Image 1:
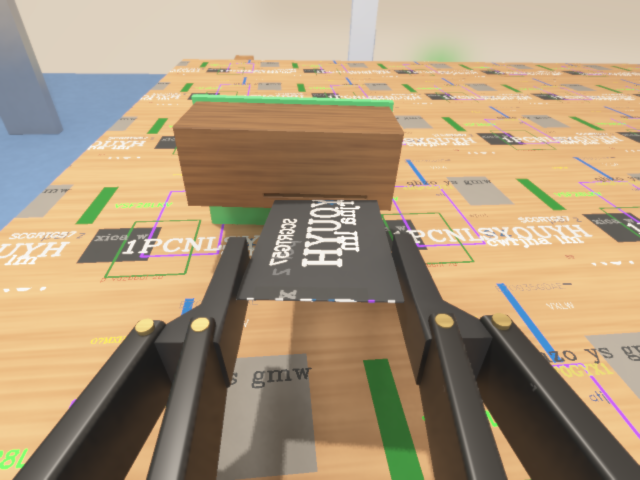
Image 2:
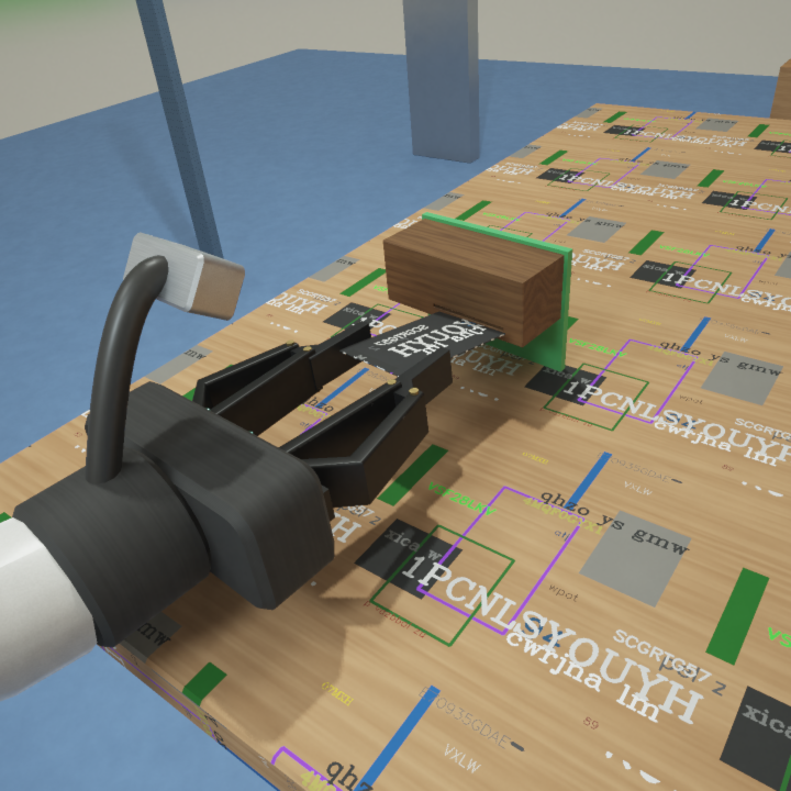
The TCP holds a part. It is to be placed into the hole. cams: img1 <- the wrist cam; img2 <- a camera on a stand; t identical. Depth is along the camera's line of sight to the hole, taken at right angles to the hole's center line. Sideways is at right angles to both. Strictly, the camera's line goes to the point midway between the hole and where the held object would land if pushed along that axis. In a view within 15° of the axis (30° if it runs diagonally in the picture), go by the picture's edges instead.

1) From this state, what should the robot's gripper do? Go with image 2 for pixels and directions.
Tilt the part's rear end 8 deg toward the bottom of the picture and 3 deg away from the viewer, pivoting on its leading end. Twist it 3 deg clockwise, as seen from its rear end. Shift the part 4.3 mm toward the top of the picture and 3.4 mm away from the viewer. Then guide it straight in.
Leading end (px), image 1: (325, 200)
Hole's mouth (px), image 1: (315, 196)
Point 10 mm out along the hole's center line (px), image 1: (315, 206)
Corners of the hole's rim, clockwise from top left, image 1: (264, 193), (365, 196), (365, 199), (264, 196)
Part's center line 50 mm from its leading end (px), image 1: (322, 246)
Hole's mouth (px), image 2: (466, 317)
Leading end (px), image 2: (471, 322)
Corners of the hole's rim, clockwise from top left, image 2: (433, 304), (502, 328), (502, 330), (434, 306)
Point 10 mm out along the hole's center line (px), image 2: (457, 323)
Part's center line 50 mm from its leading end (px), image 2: (415, 345)
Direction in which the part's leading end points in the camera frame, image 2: [0.72, -0.33, 0.61]
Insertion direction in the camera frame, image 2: [0.67, -0.48, 0.57]
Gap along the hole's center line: 2.5 mm
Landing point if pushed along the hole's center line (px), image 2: (473, 320)
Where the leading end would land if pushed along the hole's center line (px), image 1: (325, 198)
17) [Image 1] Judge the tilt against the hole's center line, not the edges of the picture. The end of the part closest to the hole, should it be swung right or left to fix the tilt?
It should be swung left.
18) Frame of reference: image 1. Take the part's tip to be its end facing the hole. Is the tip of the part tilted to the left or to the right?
The tip is tilted to the right.
